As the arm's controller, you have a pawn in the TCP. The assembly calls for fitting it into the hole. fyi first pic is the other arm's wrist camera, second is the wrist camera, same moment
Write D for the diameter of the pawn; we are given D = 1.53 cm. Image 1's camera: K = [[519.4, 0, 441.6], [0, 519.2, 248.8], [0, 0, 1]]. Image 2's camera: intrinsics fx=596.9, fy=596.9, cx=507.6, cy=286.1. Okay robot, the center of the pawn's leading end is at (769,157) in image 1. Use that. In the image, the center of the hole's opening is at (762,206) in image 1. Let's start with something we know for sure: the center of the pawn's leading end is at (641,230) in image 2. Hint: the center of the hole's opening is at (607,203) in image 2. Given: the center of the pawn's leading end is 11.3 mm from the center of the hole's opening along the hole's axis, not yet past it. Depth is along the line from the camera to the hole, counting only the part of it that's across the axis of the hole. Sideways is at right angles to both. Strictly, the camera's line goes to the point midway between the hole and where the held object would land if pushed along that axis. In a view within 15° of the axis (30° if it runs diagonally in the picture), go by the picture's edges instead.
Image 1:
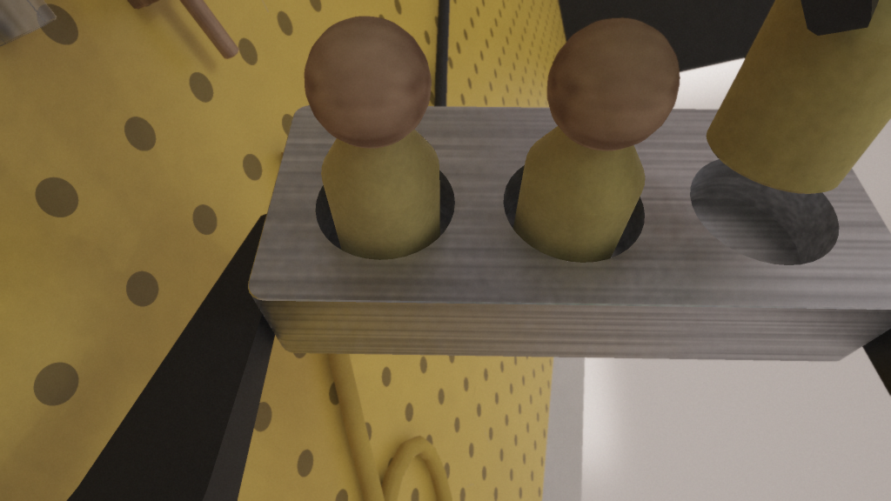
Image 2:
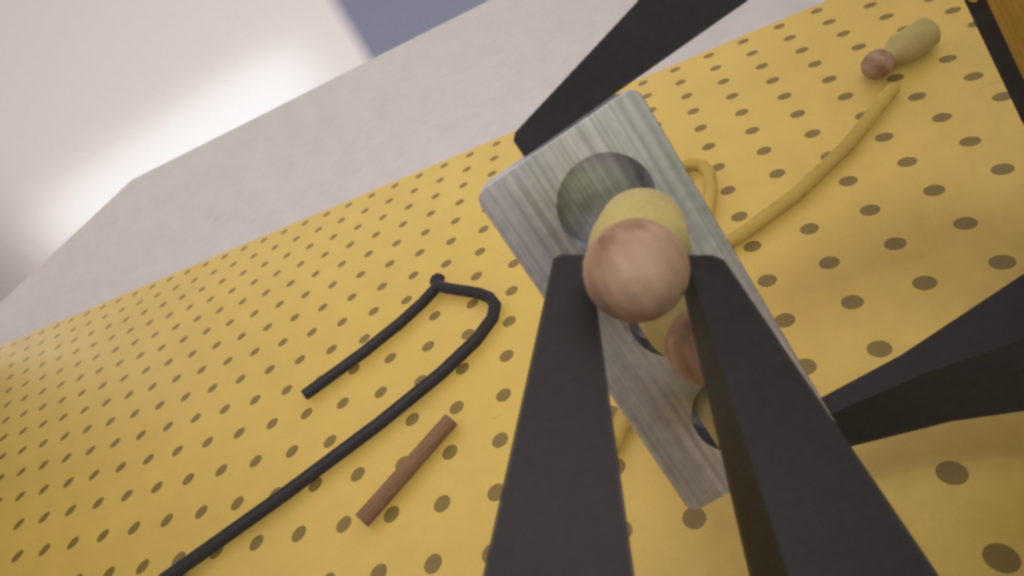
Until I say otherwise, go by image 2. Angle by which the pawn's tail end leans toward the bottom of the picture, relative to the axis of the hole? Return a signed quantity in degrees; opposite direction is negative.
+1.4

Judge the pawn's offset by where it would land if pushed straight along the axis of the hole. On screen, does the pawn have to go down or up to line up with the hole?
Up

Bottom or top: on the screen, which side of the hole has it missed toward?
bottom

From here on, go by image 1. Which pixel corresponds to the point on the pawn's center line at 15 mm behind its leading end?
(849,31)

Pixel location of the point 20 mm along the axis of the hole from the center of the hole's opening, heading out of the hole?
(855,88)

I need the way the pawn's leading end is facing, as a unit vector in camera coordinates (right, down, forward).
[-0.11, 0.72, 0.68]

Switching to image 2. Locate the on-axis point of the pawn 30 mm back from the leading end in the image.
(635,271)

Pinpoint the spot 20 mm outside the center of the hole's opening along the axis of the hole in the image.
(625,217)

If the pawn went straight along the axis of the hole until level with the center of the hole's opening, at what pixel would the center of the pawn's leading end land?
(629,221)

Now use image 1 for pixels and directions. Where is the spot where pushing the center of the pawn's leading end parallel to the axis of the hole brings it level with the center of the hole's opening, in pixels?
(727,215)
